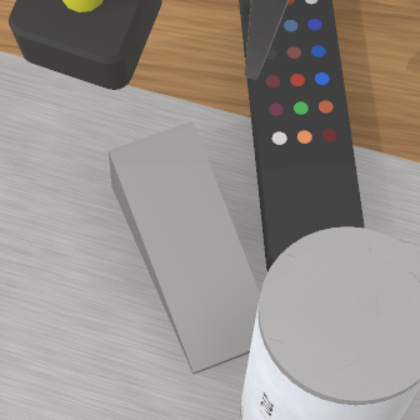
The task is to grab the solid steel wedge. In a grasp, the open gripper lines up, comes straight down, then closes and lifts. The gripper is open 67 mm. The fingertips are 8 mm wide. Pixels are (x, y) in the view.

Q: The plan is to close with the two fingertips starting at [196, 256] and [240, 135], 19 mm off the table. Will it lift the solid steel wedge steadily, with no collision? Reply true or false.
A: false
